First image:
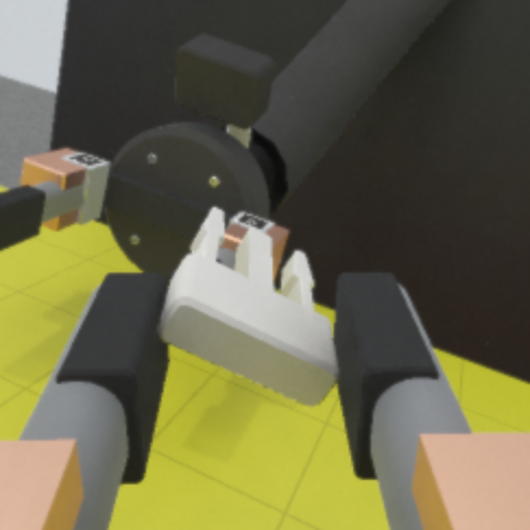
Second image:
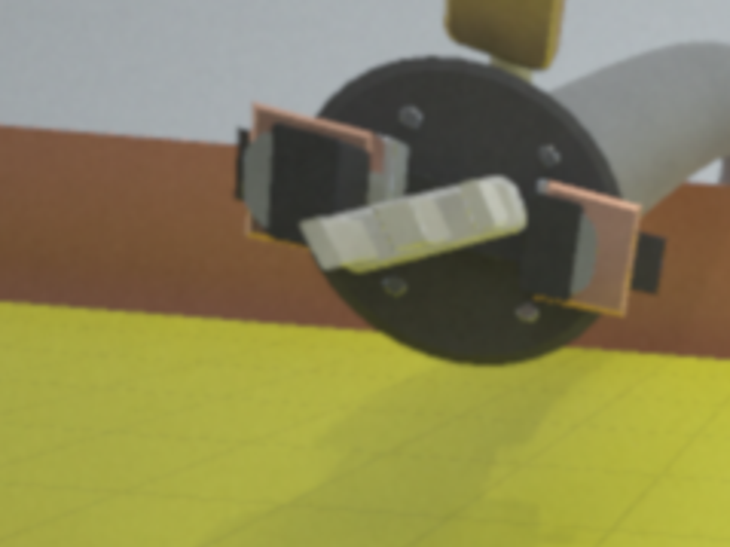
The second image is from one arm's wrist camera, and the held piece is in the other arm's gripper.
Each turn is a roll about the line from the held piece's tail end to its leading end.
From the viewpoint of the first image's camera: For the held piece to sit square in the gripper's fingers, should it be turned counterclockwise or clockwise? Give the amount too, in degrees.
Counterclockwise, 29.4°
